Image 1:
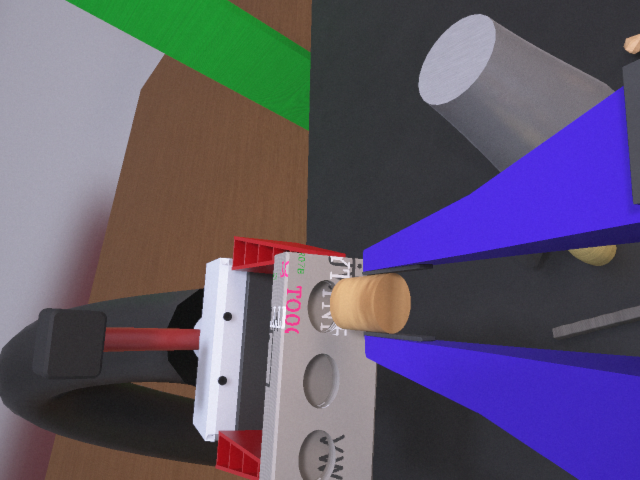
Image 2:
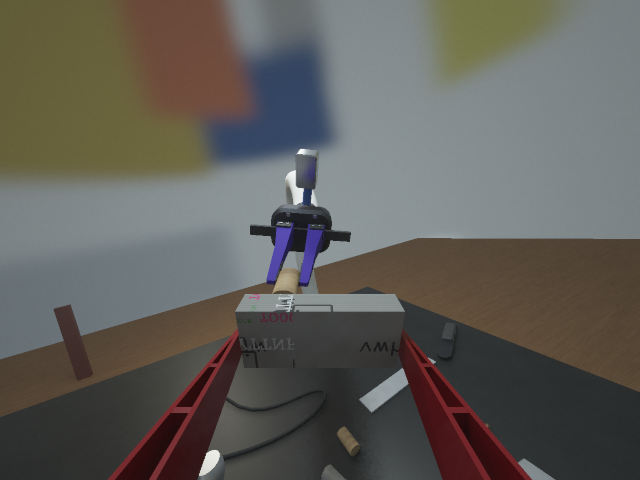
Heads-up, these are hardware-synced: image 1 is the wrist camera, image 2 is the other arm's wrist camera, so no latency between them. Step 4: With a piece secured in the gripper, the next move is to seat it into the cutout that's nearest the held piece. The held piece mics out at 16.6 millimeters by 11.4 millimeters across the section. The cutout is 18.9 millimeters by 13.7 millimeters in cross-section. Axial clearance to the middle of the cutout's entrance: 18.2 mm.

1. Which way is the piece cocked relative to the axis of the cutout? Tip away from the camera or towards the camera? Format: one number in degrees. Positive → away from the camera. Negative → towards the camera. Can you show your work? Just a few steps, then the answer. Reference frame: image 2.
Tip at [283, 297]
30 mm back along its center line: [289, 275]
If it were straight, that would be at [289, 275]
The difference has a component of 0.0 px away from the camera
At about 1.1 px/mm, that's 0.0 / 1.1 = 0.0 mm
Its back end leans asin(0.0 / 30) = 0° that way
Answer: 0
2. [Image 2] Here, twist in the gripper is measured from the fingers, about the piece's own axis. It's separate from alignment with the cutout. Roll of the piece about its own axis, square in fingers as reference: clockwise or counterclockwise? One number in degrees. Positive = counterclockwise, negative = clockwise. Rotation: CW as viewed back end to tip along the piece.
-4
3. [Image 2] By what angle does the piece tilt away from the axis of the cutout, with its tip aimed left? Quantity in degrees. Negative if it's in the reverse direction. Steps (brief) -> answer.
Tip at [283, 297]
30 mm back along its center line: [289, 275]
If it were straight, that would be at [289, 275]
The difference has a component of 0.1 px left
At about 1.25 px/mm, that's 0.1 / 1.25 = 0.1 mm
Its back end leans asin(0.1 / 30) = 0° that way
Answer: 0
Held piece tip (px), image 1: [345, 303]
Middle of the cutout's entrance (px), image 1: [325, 306]
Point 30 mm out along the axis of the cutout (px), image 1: [360, 306]
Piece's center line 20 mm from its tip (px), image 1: [372, 303]
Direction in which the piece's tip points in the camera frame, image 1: [-0.35, 0.11, 0.93]
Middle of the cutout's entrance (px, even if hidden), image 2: [280, 315]
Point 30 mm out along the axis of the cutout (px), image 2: [287, 287]
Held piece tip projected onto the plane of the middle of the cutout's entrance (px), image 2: [278, 315]
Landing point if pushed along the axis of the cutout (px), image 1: [325, 303]
